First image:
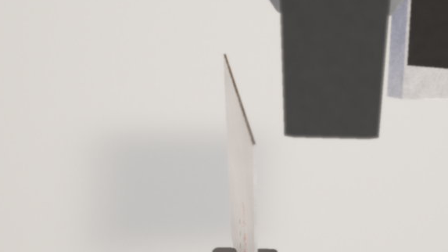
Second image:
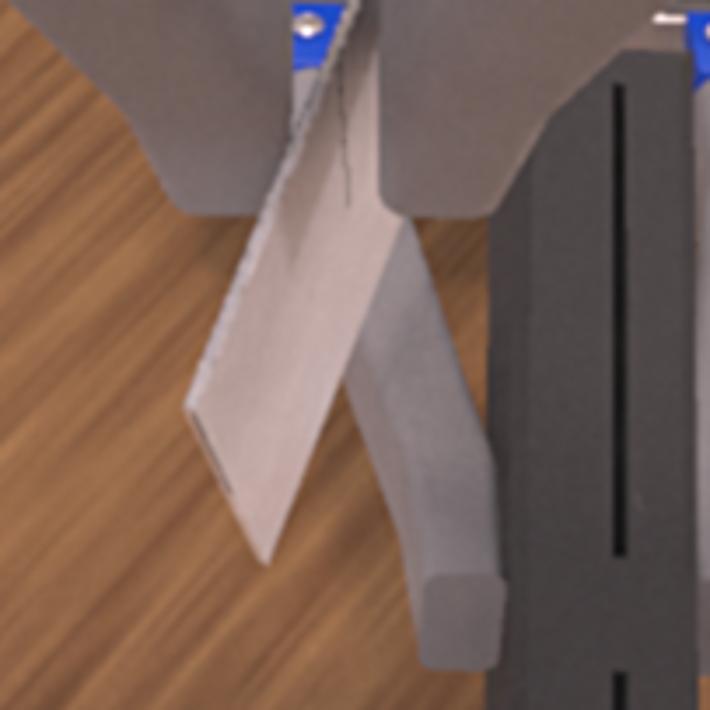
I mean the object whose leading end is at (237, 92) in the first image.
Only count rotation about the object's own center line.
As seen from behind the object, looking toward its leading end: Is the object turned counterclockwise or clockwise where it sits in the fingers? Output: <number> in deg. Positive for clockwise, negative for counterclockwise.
20
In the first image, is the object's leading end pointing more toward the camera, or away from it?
Toward
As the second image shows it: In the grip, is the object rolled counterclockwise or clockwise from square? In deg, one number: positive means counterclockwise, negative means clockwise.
-20
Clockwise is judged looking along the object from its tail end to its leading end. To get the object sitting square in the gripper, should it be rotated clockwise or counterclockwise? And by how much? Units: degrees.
20° counterclockwise
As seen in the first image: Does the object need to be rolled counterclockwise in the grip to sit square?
No
